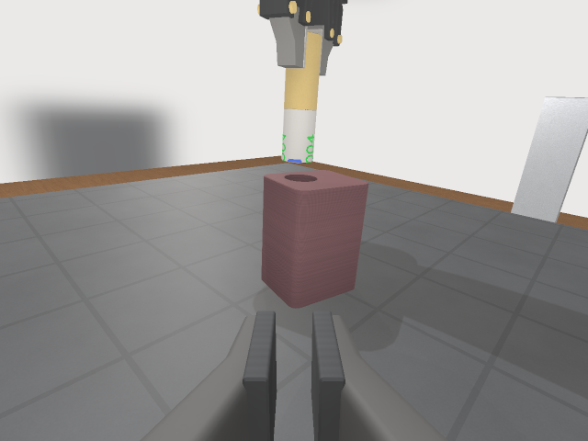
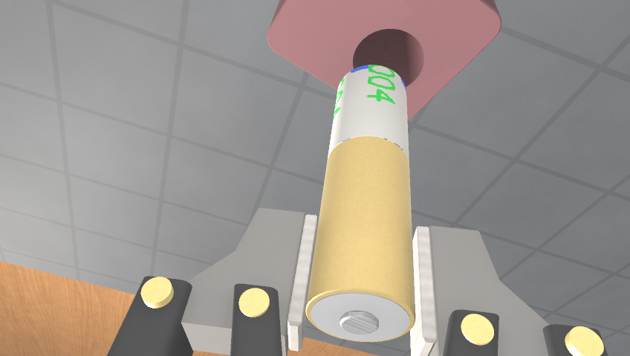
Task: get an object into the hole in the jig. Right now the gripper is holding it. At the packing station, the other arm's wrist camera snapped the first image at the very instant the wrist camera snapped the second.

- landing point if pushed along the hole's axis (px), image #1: [296, 175]

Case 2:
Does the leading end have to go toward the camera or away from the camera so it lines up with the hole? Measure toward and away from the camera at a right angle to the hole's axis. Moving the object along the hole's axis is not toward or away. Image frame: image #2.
toward

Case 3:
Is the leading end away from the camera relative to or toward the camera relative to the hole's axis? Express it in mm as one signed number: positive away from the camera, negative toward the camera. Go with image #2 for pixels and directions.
+4
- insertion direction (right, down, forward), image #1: [-0.06, 0.94, 0.34]
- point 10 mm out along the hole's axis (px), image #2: [388, 82]
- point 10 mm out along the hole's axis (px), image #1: [301, 160]
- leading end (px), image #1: [297, 160]
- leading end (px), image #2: [371, 94]

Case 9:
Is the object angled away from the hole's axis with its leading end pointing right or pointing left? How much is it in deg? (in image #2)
1° right

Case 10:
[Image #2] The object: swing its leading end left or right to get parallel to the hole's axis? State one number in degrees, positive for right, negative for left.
-1
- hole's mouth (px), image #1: [300, 177]
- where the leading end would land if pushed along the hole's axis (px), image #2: [371, 76]
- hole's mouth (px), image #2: [388, 62]

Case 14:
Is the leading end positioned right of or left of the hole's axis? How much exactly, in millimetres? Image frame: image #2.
4 mm left

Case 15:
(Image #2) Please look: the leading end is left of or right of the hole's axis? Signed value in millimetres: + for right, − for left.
-4
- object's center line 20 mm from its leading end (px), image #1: [299, 125]
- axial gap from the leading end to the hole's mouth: 9 mm
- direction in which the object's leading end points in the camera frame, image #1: [-0.06, 0.95, 0.32]
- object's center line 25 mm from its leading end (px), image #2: [368, 157]

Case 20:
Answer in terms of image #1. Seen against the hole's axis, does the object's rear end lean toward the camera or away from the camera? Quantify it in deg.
1° away
